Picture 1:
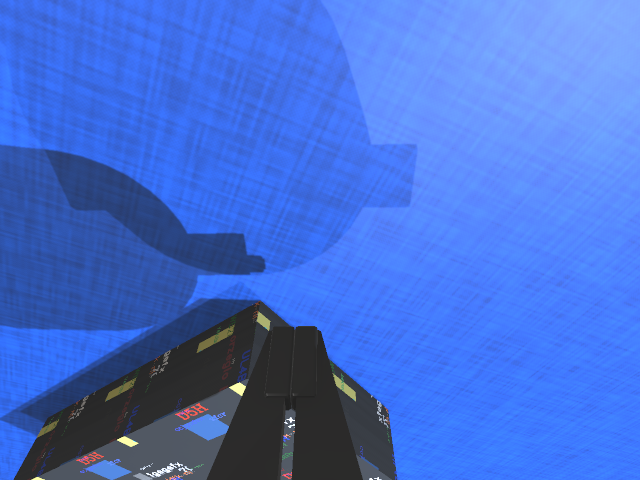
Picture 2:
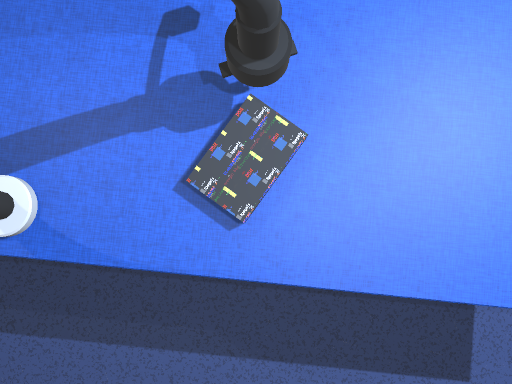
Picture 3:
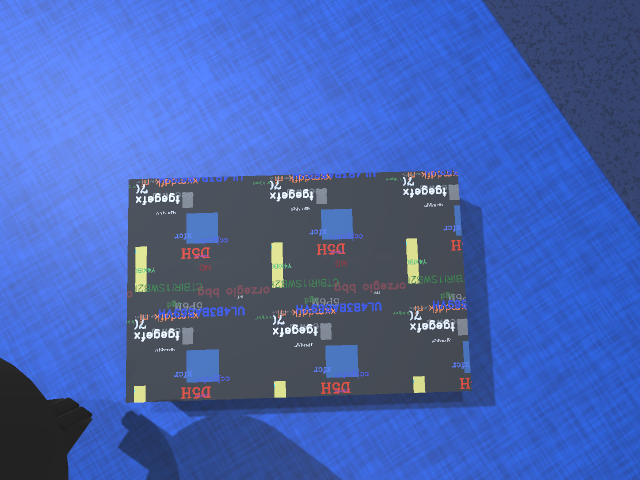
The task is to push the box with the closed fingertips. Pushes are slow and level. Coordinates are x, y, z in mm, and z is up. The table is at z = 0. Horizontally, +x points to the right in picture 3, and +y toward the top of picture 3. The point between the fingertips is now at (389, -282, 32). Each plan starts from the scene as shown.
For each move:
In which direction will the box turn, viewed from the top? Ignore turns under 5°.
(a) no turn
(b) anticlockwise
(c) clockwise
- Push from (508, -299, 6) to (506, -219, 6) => b
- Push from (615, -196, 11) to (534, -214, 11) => a
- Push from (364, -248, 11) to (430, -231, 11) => a
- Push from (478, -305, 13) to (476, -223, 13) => c
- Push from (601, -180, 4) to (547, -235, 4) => c
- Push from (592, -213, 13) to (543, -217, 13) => a
